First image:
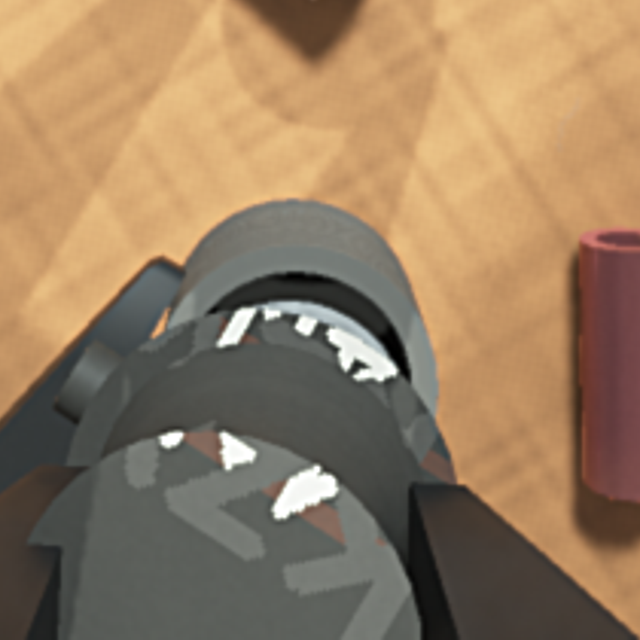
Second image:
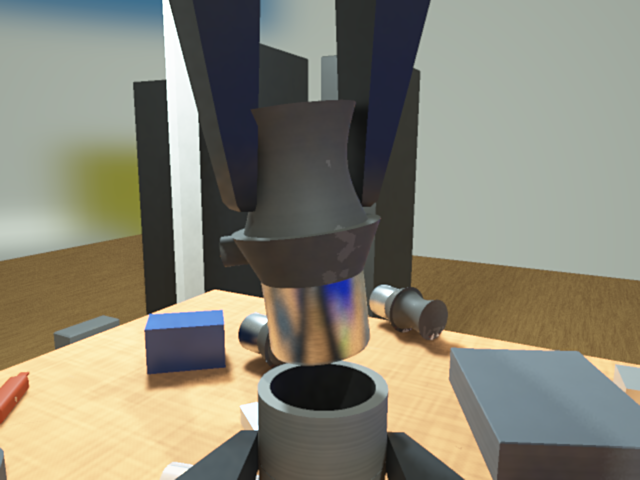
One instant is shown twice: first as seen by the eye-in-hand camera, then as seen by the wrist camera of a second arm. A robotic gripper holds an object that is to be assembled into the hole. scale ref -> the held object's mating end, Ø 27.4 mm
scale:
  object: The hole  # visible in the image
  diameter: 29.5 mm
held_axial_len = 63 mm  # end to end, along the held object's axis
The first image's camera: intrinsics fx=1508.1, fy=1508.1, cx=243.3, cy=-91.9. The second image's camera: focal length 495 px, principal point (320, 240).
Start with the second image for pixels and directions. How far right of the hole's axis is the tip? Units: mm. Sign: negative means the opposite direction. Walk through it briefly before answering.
Tip at (321, 345), hole at (322, 384)
Gap along the axis ≈ 11.5 mm
Pushed straight in, it lands at (320, 384)
Its miss has a component of 1.9 px left
Scale that way ≈ 3.6 px/mm
Offset = 1.9 / 3.6 = 0.5 mm
Answer: -0.5
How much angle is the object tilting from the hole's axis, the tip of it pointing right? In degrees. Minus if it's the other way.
+7
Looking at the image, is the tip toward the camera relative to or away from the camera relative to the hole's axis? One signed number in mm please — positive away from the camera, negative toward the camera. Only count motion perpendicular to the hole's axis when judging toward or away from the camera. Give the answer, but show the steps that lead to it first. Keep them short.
The second image: tip at (321, 345), hole at (322, 384)
The first image: tip at (294, 415), hole at (295, 387)
Let g be the gap along the axis, d the offset away from the second image's camera, and s the offset to the right in the second image
s ≈ -0.5 mm
In the second image it looks 10.4 mm out along the axis: 0.9 g + 0.43 d = 10.4
In the first image it looks 3.2 mm out along the axis: 0.31 g - 0.8 d + 0.51 s = 3.2
Solving: g = 11.5 mm, d = 0.1 mm
Answer: +0.1
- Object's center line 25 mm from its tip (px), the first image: (268, 484)
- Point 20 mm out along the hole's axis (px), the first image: (298, 445)
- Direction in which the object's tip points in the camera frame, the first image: [0.14, 0.05, 0.99]
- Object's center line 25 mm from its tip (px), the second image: (309, 256)
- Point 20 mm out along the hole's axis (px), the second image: (323, 315)
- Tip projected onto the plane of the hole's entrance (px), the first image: (292, 384)
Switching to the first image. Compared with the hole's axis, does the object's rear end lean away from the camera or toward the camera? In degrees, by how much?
4° toward
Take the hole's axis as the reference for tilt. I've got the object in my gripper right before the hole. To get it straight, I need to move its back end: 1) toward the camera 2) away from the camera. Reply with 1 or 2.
2
